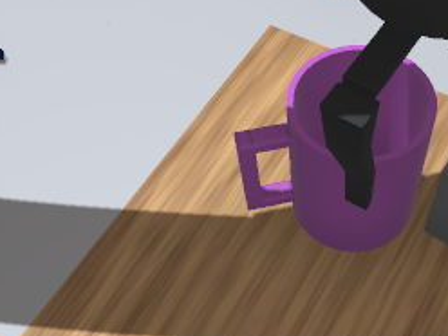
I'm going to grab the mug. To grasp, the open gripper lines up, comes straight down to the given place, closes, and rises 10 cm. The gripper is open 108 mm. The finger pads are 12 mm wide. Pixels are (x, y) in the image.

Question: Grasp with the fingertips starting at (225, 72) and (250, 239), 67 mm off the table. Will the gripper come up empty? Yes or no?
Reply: No
